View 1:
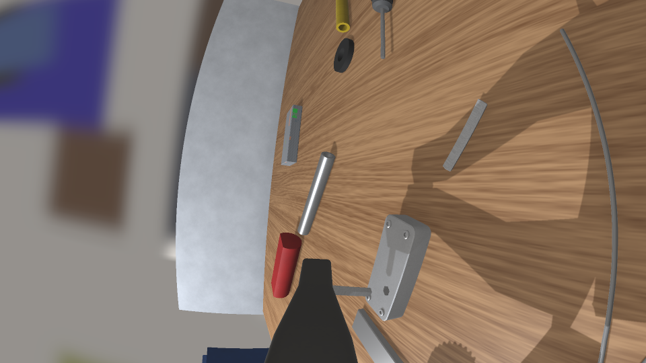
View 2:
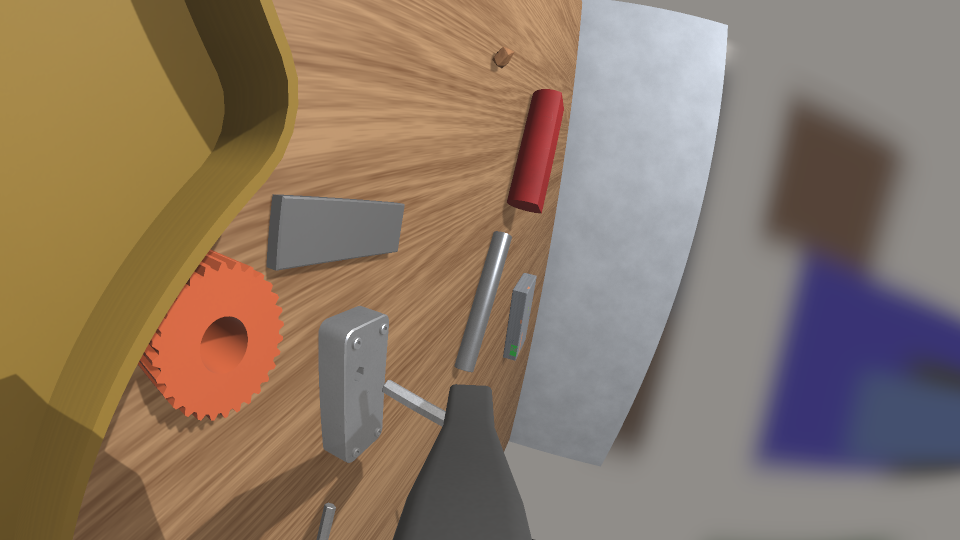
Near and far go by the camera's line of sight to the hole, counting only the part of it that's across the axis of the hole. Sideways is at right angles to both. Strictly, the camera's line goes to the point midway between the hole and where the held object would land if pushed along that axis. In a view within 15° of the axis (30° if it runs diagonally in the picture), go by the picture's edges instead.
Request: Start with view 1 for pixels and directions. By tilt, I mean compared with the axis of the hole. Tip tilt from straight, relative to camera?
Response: 7° away from the camera.

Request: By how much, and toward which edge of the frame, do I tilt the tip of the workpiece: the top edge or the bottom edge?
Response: 7° toward the top edge

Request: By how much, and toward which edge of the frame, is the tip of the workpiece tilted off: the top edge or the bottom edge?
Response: 7° toward the bottom edge

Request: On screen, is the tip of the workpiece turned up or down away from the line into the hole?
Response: down
